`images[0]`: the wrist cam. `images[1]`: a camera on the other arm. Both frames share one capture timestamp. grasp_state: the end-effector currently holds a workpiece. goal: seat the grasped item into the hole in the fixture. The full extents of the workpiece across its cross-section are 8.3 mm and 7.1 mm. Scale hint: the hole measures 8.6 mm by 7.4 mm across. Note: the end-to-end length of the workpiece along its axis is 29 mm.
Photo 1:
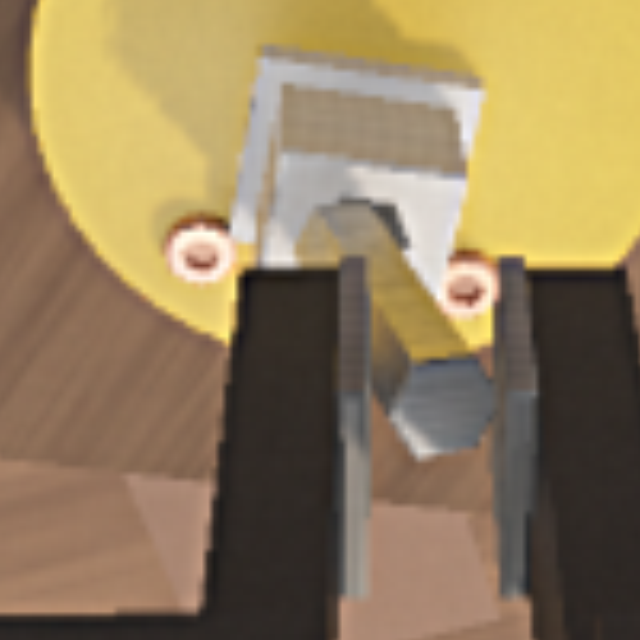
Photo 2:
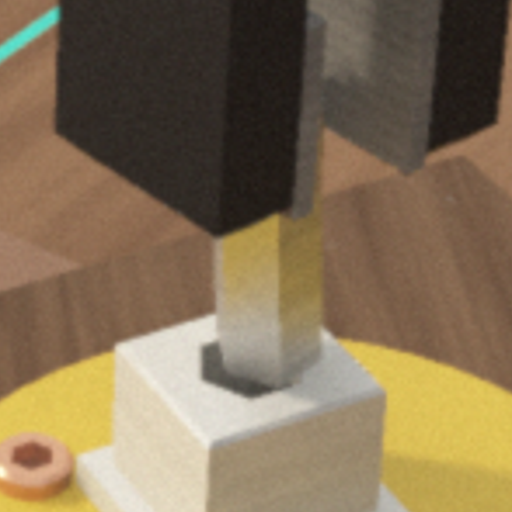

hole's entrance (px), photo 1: (359, 238)
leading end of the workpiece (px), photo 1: (341, 243)
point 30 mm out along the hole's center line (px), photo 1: (377, 475)
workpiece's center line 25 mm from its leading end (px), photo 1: (428, 379)
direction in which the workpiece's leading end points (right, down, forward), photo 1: [-0.27, -0.29, 0.92]
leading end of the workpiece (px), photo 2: (269, 347)
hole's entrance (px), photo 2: (250, 364)
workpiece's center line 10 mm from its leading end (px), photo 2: (267, 262)
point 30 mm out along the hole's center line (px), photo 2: (268, 21)
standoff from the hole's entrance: 1 mm
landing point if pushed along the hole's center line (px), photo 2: (268, 358)
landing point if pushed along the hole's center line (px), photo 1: (340, 236)

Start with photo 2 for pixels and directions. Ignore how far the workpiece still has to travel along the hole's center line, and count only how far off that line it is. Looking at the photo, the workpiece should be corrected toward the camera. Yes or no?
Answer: Yes

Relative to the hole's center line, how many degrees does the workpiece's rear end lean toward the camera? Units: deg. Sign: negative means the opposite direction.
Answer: 15

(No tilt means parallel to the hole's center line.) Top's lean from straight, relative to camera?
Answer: 15° toward the camera.

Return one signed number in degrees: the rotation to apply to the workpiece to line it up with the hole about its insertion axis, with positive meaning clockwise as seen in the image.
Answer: 11

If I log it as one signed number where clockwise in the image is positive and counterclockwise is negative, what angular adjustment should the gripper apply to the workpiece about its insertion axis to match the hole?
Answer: 11°

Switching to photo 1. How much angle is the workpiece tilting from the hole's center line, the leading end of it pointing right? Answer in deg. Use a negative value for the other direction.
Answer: -13

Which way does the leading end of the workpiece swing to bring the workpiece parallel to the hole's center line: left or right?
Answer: right
